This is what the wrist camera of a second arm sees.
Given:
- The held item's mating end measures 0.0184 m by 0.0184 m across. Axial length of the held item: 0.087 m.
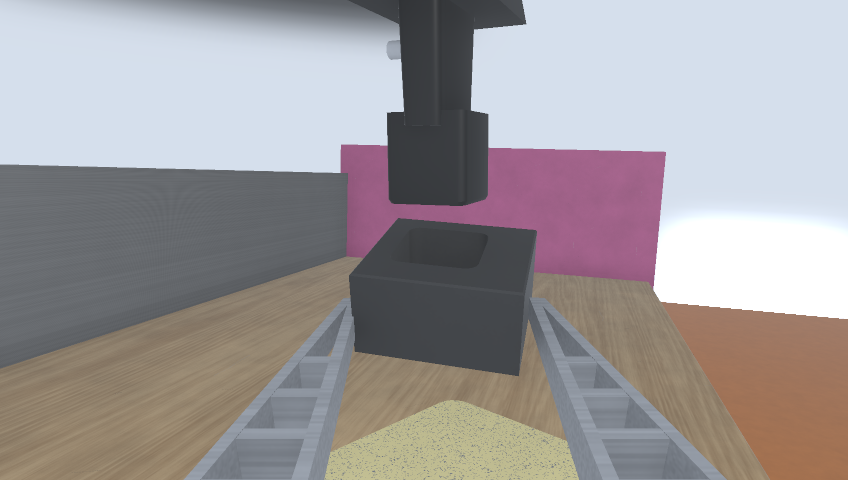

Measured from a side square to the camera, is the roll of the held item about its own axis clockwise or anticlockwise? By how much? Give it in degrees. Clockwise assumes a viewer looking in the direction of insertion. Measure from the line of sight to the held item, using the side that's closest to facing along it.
Clockwise, 22°
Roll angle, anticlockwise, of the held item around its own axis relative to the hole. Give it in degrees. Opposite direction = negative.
-8
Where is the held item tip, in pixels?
[439, 201]
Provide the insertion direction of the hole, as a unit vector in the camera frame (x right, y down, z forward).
[0.01, 0.91, 0.41]
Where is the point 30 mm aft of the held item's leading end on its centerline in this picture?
[438, 64]
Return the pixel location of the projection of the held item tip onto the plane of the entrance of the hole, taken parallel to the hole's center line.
[439, 245]
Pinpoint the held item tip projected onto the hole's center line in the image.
[441, 201]
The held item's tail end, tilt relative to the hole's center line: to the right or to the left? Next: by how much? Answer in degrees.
0°
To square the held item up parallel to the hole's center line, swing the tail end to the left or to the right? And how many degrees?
0°
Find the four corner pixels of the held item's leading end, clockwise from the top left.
[388, 203], [420, 196], [487, 198], [462, 206]
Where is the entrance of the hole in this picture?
[441, 246]
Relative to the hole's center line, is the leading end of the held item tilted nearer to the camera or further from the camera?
Nearer
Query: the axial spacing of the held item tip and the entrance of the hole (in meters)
0.011 m
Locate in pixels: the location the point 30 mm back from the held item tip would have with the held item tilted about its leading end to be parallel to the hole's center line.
[439, 64]
